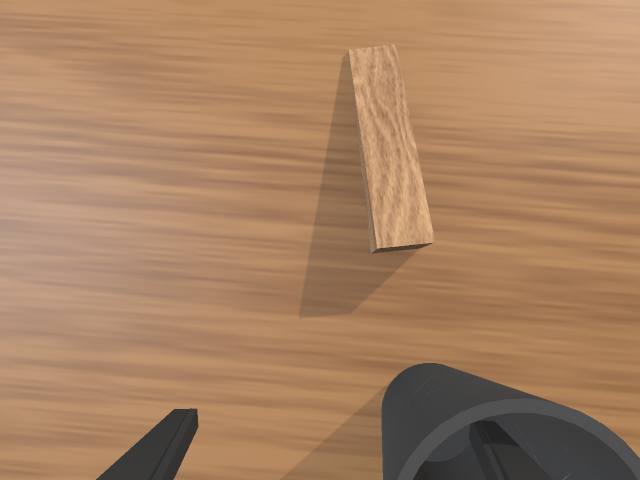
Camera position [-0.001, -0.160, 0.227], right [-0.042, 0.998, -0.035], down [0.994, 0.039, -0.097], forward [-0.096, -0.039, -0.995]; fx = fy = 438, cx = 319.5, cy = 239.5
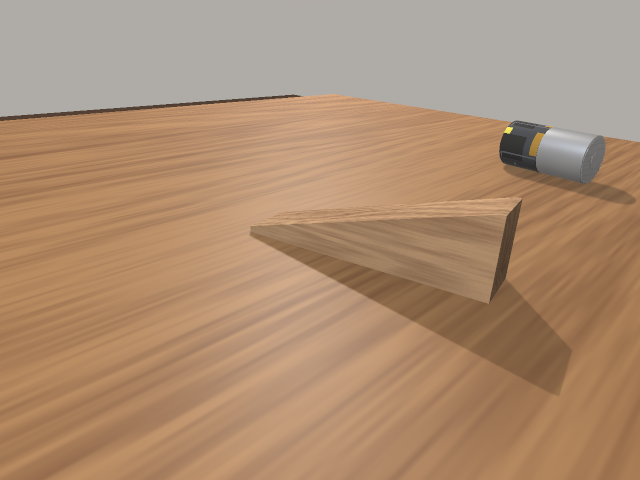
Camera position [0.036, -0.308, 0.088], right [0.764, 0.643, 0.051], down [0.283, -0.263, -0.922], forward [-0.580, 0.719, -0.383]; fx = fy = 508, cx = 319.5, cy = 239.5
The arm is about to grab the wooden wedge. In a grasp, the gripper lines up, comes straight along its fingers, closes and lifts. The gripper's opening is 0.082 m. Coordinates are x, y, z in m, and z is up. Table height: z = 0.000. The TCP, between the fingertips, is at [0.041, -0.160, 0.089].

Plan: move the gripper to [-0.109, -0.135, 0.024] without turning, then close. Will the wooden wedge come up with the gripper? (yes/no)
no

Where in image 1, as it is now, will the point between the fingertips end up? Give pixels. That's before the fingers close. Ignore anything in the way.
[396, 61]

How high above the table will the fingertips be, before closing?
0.024 m

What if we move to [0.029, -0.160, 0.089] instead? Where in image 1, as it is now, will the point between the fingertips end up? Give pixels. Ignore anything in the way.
[333, 380]

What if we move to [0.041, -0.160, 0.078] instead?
[332, 411]

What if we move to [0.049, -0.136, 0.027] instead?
[385, 400]
